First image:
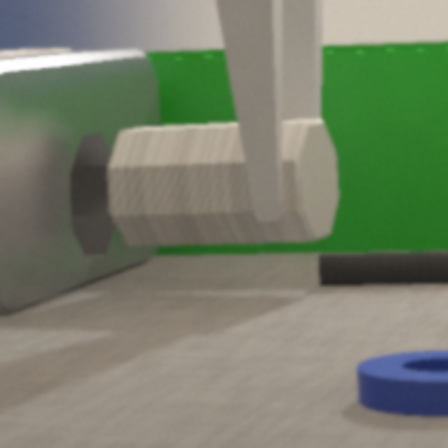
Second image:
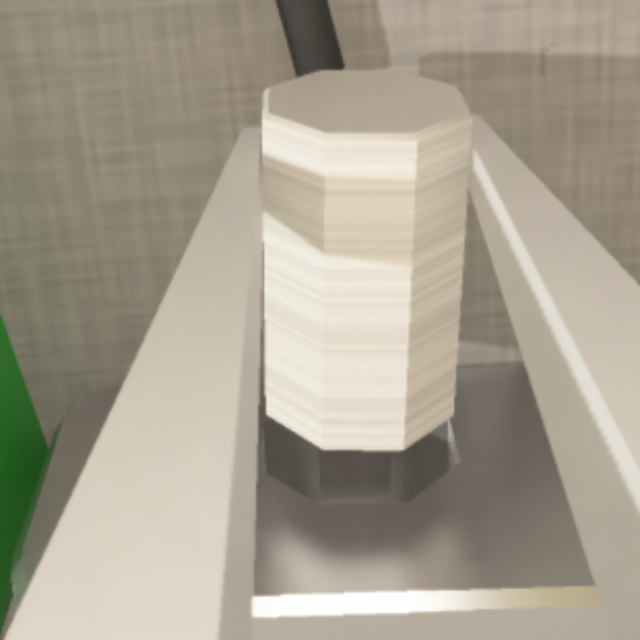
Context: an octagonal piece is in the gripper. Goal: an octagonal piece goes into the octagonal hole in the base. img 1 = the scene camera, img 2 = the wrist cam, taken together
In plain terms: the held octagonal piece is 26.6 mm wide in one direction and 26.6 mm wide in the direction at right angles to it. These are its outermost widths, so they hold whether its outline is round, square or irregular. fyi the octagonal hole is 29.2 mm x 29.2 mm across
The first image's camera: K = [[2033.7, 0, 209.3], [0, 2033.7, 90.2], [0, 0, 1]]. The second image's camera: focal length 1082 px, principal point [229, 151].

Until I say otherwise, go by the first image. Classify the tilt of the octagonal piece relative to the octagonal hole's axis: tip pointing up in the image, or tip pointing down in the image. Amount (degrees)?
Down, 1.4°
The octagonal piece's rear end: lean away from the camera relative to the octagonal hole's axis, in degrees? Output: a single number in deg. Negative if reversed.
-3.5
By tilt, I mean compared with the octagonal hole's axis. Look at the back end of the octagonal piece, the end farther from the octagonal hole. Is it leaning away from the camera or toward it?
Toward it
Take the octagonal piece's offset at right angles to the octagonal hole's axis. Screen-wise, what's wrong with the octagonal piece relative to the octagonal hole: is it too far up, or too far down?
It's too far up on the screen.
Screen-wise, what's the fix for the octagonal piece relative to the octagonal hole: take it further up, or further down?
Take it further down on the screen.
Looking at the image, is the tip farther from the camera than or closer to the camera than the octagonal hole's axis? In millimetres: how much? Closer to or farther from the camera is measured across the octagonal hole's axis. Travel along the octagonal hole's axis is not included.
Closer, 0.4 mm
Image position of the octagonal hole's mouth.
[94, 196]
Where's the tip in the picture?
[130, 186]
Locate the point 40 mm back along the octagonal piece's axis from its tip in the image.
[292, 180]
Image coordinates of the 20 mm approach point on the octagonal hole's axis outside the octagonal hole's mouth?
[174, 195]
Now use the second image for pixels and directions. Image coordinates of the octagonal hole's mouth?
[357, 441]
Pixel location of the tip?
[356, 396]
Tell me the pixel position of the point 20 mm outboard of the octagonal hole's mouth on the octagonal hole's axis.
[351, 325]
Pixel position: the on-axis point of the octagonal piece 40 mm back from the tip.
[363, 144]
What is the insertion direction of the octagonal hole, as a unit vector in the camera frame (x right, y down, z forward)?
[0.08, 0.94, 0.34]
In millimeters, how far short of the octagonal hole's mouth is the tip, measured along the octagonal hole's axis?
9.3 mm
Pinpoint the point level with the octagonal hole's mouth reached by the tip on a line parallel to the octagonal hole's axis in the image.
[359, 450]
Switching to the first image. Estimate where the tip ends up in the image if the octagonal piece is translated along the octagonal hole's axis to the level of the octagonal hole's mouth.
[93, 186]
